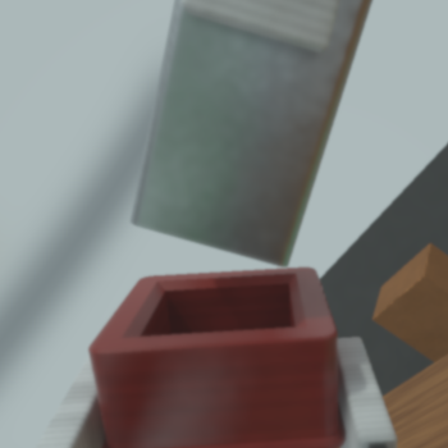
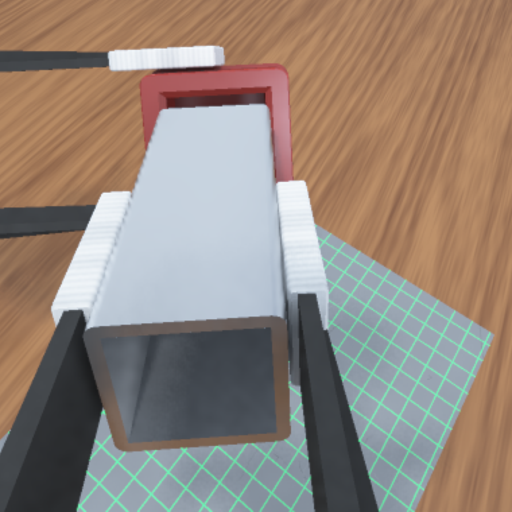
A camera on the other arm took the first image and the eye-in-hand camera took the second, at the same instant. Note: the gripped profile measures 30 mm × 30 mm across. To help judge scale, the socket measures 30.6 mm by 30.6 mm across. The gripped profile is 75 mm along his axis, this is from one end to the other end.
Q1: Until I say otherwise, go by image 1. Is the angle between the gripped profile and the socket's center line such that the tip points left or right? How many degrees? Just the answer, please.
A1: Left, 19.5°
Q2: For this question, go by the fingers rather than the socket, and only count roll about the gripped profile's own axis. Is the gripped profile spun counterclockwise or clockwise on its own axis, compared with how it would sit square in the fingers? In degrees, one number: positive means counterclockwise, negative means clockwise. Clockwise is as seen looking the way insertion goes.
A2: 0.2
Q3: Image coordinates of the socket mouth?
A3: (221, 300)
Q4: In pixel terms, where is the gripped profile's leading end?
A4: (217, 228)
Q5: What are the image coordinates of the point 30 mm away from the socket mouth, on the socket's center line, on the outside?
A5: (207, 158)
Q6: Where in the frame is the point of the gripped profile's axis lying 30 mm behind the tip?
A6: (256, 78)
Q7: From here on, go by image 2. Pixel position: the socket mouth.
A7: (218, 145)
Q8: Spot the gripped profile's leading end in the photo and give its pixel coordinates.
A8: (218, 155)
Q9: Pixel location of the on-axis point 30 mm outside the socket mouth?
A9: (211, 163)
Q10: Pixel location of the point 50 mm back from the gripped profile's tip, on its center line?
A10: (206, 278)
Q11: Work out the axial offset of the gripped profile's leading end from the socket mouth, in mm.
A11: 16 mm
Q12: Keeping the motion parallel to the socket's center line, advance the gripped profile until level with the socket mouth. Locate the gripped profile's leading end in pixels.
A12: (221, 146)
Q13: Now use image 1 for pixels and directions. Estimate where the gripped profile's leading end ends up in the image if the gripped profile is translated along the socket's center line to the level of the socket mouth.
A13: (224, 299)
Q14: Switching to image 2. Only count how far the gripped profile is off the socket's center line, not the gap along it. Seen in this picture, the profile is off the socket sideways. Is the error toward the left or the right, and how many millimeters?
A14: Toward the right, 1 mm
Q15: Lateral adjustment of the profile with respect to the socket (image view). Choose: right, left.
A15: Left
